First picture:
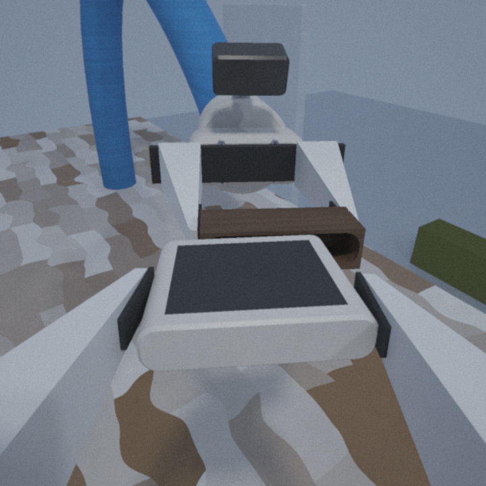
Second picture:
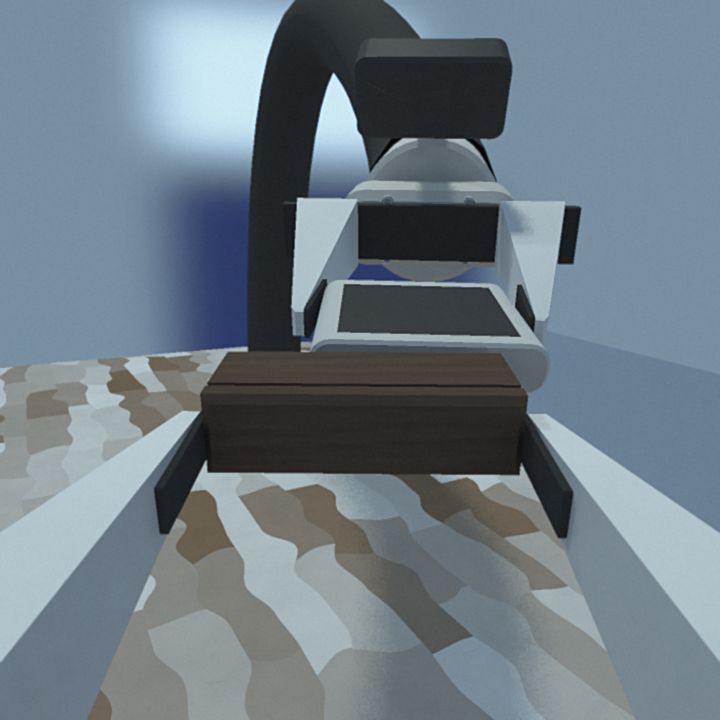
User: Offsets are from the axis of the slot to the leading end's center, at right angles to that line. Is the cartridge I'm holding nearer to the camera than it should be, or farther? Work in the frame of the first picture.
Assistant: It's nearer than it should be.

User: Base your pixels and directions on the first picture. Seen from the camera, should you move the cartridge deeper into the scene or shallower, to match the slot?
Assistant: Deeper

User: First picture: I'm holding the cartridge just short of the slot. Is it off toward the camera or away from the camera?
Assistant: It's off toward the camera.

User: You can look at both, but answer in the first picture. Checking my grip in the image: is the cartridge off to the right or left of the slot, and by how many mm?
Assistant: Left, 13.2 mm

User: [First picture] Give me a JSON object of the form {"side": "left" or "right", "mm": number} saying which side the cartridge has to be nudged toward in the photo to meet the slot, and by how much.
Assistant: {"side": "right", "mm": 13.2}

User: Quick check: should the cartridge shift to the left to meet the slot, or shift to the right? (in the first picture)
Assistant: It should shift to the right.

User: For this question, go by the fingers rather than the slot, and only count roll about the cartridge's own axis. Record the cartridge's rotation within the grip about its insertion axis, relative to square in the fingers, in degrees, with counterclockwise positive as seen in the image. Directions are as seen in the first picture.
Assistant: +2°

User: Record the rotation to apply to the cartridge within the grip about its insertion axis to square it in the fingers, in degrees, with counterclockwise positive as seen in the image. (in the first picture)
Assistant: -2°

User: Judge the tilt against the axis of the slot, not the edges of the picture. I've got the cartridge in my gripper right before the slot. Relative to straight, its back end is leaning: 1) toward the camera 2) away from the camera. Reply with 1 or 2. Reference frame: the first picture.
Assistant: 1

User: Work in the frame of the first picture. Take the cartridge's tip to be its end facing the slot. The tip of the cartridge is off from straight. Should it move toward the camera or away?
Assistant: toward
